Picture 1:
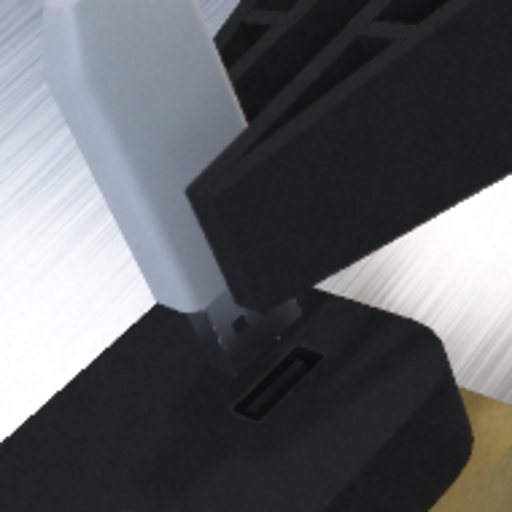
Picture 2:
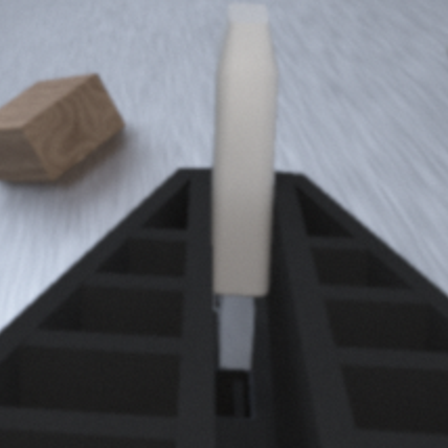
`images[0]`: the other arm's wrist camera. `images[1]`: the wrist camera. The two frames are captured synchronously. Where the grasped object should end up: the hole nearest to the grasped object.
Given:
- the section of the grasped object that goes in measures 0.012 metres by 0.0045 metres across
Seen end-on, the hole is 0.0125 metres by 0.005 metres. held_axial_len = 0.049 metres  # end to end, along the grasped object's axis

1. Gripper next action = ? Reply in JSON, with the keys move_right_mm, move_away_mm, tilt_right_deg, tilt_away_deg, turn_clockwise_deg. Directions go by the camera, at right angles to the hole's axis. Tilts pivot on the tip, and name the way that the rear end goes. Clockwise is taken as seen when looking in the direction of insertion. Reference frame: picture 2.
{"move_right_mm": 0.0, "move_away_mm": -0.2, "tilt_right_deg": 0, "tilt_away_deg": 0, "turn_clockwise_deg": 0}
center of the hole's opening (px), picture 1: (278, 383)
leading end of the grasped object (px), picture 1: (258, 341)
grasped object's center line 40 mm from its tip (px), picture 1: (128, 55)
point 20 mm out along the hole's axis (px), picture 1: (221, 257)
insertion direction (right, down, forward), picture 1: [0.35, 0.77, 0.54]
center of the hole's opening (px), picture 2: (232, 393)
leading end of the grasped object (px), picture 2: (234, 347)
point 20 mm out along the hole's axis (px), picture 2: (237, 264)
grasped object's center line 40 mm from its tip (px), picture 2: (245, 76)
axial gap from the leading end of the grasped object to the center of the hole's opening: 7.1 mm
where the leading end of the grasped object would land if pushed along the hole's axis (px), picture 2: (232, 392)
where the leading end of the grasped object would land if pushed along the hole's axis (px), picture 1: (277, 384)

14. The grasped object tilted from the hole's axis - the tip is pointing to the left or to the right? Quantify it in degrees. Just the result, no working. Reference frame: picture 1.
0°
